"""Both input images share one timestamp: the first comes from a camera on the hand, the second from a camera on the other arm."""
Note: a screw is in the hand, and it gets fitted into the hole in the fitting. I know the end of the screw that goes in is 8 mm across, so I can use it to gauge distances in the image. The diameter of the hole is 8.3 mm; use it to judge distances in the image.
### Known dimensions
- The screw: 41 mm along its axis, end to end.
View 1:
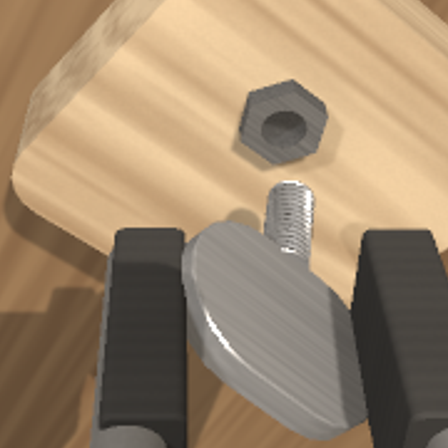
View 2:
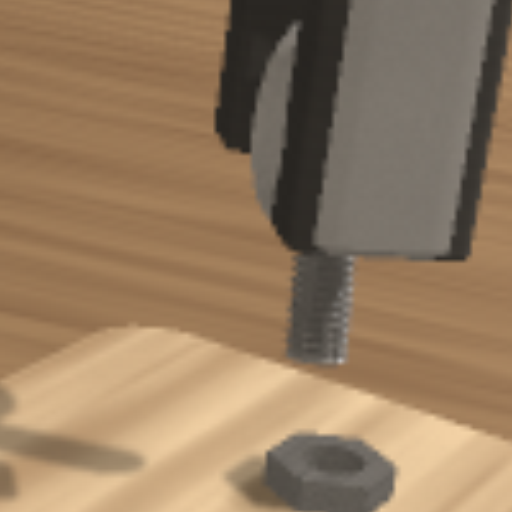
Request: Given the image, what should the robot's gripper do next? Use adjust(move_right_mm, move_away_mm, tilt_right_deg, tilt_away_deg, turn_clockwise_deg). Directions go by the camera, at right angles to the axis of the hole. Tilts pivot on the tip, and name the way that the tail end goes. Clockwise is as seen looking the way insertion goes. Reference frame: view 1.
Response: adjust(0.7, -4.3, 10, 2, 0)
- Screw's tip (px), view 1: (291, 197)
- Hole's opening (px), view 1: (284, 129)
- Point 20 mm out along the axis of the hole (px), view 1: (296, 201)
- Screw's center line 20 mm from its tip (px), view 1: (282, 281)
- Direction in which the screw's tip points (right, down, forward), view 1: [0.16, -0.54, 0.83]
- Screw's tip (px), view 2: (315, 358)
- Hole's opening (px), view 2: (332, 459)
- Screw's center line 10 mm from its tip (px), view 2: (322, 278)
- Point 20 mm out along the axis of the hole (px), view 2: (356, 311)
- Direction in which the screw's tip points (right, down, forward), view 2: [-0.08, 0.98, 0.18]
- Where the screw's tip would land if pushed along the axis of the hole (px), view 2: (299, 458)
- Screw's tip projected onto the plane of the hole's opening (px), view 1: (283, 148)
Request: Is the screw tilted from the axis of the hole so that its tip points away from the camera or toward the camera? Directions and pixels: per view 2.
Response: Toward
